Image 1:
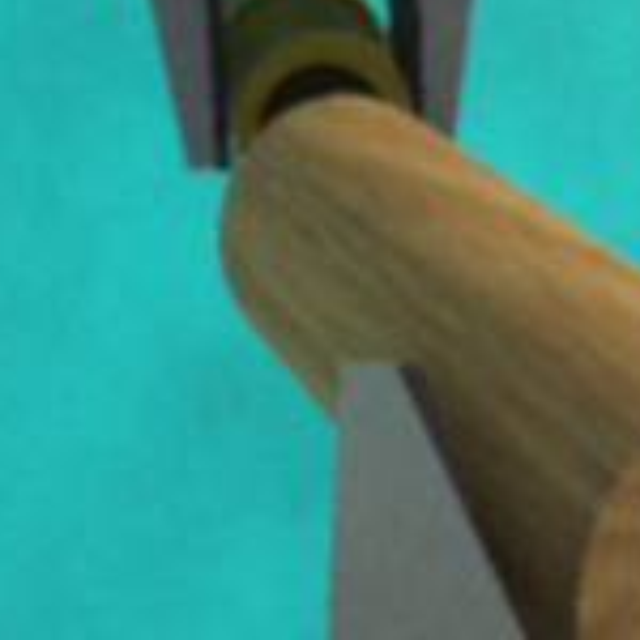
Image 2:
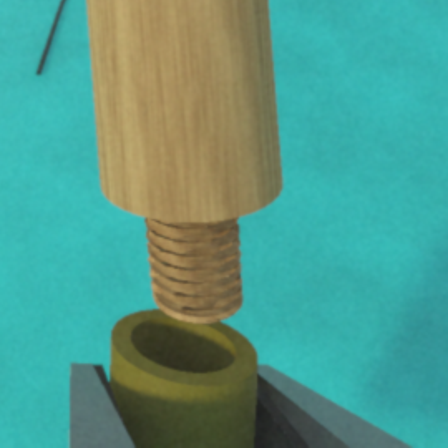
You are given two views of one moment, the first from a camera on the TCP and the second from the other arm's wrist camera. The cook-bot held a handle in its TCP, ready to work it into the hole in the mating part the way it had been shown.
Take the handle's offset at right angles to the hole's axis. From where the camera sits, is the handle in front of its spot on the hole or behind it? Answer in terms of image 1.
behind
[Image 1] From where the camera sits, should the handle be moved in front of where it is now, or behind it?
in front
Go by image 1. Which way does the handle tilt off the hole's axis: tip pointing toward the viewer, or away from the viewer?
Away
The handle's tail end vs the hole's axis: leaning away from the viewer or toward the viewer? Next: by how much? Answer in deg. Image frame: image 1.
Toward, 5 degrees
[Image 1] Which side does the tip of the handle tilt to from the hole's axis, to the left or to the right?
Left
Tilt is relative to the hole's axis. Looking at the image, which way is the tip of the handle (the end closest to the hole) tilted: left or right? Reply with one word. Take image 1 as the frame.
left
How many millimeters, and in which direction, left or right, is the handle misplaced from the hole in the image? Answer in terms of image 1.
5.4 mm, left
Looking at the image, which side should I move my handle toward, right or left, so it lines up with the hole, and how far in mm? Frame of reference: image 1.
Right, 5.4 mm
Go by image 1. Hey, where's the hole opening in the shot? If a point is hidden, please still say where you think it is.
(323, 128)
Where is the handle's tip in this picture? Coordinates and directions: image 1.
(298, 188)
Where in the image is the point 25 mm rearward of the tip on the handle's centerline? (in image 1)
(350, 234)
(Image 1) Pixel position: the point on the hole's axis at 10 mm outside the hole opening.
(332, 153)
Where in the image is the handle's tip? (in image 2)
(196, 297)
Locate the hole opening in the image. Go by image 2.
(182, 343)
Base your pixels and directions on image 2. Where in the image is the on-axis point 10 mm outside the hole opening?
(184, 287)
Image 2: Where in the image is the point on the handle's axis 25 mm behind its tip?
(187, 168)
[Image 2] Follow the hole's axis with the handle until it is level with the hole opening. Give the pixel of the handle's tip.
(195, 326)
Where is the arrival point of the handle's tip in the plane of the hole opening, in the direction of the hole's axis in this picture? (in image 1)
(294, 174)
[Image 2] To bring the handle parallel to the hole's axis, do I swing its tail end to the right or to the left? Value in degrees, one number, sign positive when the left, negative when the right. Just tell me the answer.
-6
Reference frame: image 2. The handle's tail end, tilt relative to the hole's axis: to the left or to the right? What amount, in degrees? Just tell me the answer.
Left, 6 degrees
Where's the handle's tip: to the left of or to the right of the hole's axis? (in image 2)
Right
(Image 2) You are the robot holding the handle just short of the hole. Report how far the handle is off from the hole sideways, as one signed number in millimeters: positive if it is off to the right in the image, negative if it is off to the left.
+2.1 mm
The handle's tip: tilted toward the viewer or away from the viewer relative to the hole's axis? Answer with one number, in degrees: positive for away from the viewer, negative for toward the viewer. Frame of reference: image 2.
10
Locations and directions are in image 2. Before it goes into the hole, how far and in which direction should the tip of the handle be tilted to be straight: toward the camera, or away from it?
10° toward the camera
